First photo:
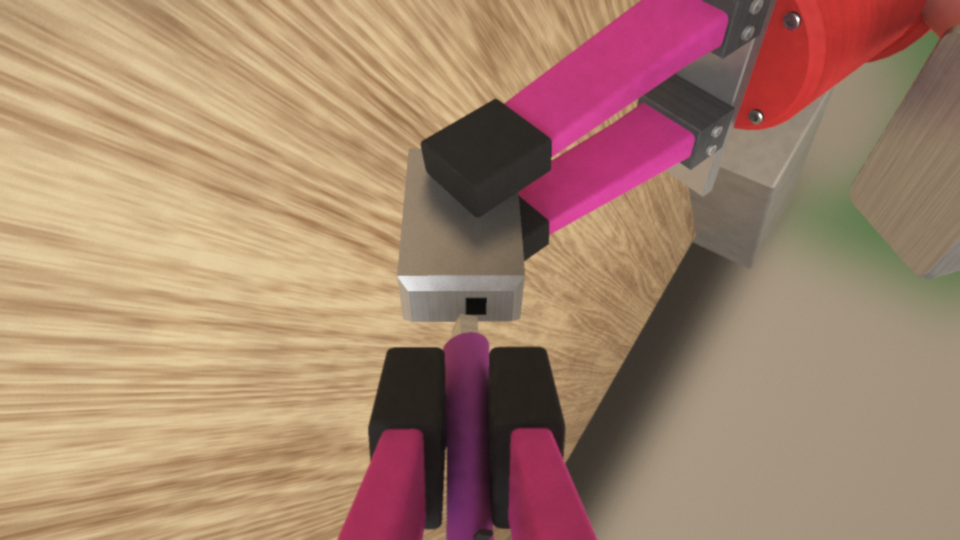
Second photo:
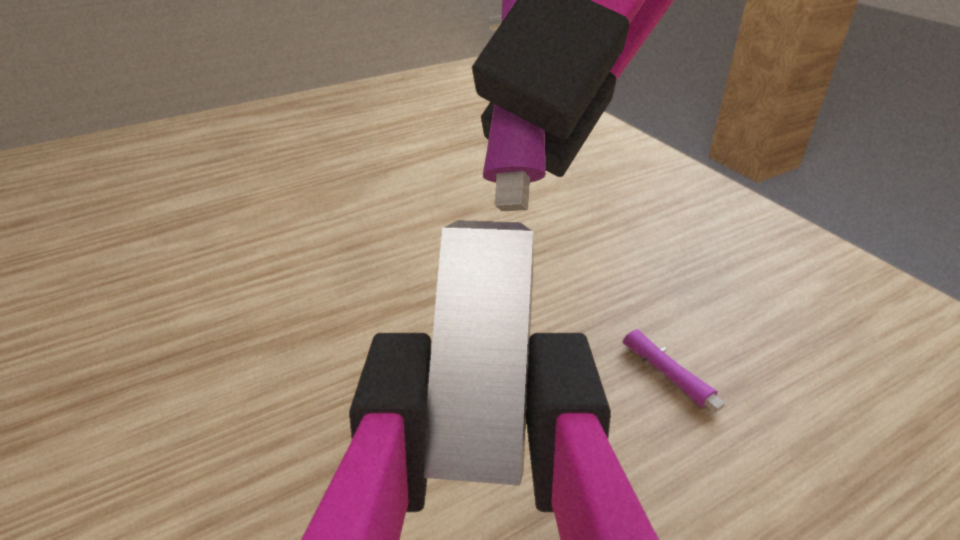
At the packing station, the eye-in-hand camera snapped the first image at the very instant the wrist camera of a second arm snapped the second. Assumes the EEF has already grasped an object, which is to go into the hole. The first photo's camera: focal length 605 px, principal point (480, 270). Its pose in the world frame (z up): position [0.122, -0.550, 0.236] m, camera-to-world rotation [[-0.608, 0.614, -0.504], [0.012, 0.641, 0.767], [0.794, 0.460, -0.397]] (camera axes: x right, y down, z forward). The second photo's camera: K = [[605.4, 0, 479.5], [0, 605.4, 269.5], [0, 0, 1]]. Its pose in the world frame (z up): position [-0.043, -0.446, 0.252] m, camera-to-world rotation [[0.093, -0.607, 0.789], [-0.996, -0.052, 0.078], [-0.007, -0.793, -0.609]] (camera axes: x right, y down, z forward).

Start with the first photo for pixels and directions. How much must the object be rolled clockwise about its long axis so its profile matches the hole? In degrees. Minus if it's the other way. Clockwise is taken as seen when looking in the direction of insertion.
-18

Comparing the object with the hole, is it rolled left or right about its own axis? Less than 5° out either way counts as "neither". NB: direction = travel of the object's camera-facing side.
Right

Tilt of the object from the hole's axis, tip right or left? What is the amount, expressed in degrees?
1° left

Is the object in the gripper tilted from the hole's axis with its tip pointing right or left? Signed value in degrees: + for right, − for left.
-1

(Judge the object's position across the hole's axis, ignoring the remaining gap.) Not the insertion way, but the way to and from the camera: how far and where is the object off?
3 mm too close to the camera

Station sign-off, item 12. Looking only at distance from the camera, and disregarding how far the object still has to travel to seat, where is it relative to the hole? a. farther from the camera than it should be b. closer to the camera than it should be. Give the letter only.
b

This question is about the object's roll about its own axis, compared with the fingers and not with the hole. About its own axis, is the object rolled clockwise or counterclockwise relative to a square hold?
Clockwise

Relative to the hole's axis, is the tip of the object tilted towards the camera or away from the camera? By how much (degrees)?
1° away

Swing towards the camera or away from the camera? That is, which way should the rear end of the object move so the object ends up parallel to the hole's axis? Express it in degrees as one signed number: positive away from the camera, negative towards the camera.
+1
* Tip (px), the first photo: (464, 322)
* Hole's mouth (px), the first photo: (476, 306)
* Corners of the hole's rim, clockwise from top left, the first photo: (465, 297), (486, 297), (486, 315), (465, 315)
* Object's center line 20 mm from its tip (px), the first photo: (466, 405)
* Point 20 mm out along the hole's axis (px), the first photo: (477, 383)
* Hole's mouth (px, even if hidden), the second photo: (493, 234)
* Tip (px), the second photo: (511, 208)
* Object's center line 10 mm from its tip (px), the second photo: (514, 163)
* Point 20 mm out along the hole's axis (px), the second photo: (499, 143)
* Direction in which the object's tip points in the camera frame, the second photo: [-0.08, 0.97, -0.22]
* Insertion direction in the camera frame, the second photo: [-0.07, 0.97, -0.24]
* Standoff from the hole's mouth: 7 mm
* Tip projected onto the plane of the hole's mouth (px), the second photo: (509, 239)
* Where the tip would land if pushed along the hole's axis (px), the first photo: (464, 298)

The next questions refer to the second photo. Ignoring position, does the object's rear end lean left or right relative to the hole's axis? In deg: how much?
1° right
